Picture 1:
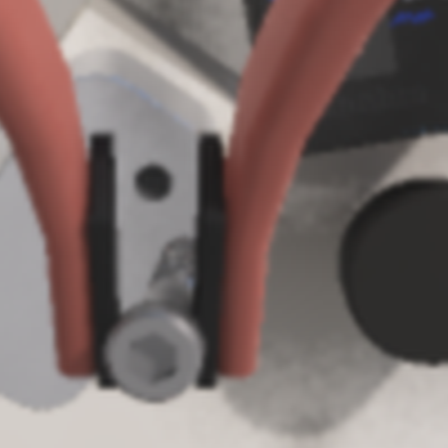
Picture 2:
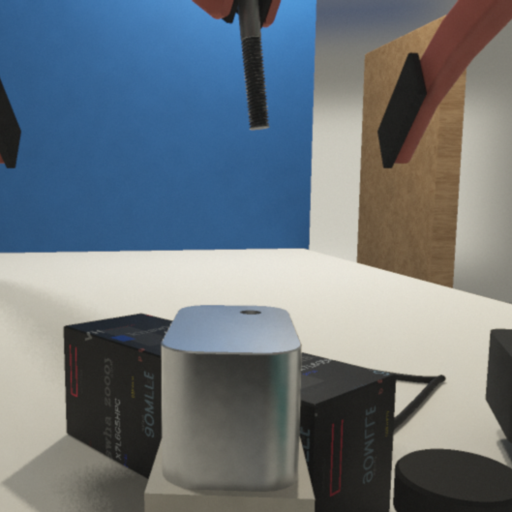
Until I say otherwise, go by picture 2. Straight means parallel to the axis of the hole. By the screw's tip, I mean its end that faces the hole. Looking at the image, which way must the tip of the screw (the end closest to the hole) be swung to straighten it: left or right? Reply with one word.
left

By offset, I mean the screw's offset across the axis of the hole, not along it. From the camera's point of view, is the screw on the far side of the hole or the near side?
The far side

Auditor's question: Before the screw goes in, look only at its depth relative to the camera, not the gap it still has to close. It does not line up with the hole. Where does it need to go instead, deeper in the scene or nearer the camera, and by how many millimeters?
Nearer the camera, 3.7 mm

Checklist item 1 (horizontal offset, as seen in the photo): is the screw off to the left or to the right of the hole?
Right
